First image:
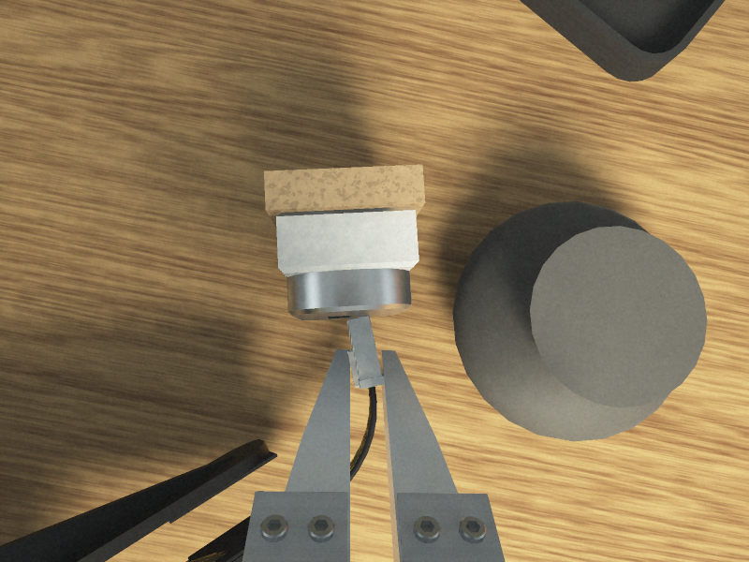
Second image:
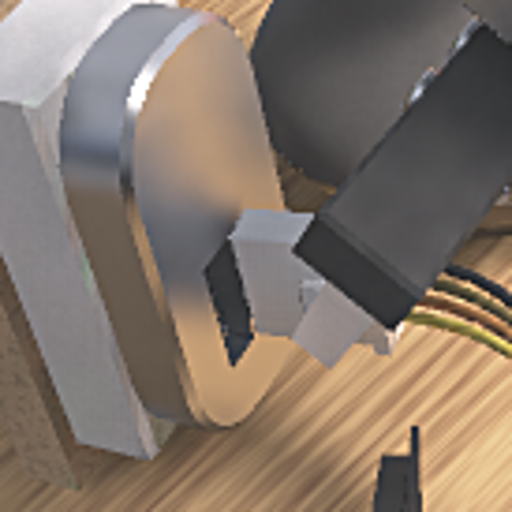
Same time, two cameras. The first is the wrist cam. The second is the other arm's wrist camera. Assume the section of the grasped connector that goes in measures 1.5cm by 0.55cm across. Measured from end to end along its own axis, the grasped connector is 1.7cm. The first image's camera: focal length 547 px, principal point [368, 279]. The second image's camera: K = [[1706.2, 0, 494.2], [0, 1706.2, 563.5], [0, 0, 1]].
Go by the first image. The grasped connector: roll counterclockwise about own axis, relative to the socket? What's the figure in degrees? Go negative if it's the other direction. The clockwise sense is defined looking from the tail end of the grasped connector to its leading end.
0
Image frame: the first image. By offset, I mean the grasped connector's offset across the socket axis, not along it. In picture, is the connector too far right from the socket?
Yes
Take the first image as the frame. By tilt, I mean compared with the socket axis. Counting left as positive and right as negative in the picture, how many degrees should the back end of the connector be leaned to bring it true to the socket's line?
8°
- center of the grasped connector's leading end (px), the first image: [357, 318]
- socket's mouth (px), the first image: [339, 317]
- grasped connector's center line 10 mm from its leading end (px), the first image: [365, 356]
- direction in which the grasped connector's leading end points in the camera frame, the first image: [-0.21, -0.97, 0.10]
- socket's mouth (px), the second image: [229, 305]
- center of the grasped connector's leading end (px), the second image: [249, 272]
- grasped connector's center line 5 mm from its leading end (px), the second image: [289, 276]
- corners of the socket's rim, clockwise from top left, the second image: [227, 238], [254, 338], [231, 370], [202, 270]
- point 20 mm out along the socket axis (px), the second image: [384, 339]
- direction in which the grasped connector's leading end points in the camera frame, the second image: [-0.96, -0.13, 0.23]
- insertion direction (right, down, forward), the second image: [-0.92, -0.24, 0.31]
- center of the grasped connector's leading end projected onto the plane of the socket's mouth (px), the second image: [245, 271]
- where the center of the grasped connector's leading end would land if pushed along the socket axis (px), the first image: [357, 315]
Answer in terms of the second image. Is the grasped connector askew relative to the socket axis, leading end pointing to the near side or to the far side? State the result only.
near side
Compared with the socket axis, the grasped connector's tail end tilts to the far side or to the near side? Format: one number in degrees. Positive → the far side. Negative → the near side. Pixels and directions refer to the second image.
6
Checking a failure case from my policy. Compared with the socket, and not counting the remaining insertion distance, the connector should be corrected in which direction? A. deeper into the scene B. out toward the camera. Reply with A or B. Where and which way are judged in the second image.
B
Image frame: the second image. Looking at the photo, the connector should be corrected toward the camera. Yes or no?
Yes
